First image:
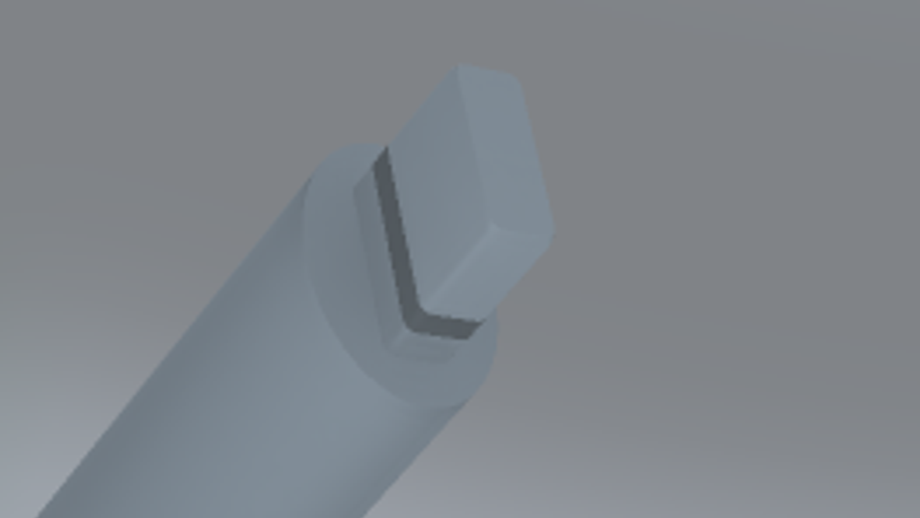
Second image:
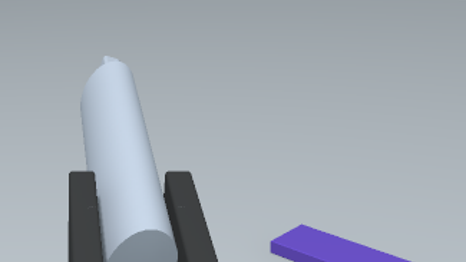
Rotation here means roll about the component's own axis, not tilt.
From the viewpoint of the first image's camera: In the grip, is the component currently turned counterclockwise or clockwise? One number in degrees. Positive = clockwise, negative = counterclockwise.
-18
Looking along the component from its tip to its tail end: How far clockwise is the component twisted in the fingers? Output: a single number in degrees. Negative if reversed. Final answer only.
-18
